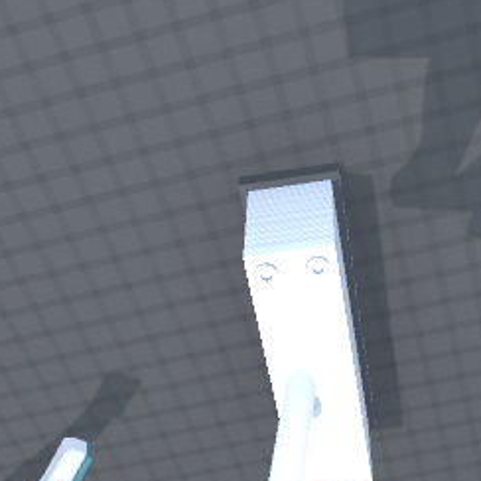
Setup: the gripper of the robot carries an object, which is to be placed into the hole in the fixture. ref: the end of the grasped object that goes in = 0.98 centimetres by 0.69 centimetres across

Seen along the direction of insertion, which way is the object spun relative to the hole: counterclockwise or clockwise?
It's spun clockwise.

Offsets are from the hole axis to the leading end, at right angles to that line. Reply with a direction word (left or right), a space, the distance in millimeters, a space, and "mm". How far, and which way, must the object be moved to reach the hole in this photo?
right 1.5 mm

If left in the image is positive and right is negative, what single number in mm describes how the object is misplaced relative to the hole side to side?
+1.5 mm

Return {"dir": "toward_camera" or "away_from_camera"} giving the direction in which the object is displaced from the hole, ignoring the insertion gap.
{"dir": "toward_camera"}

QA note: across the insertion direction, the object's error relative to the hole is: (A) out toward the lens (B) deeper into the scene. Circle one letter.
A

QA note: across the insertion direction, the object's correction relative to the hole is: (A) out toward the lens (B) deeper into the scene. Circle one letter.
B

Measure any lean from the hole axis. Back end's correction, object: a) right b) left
a
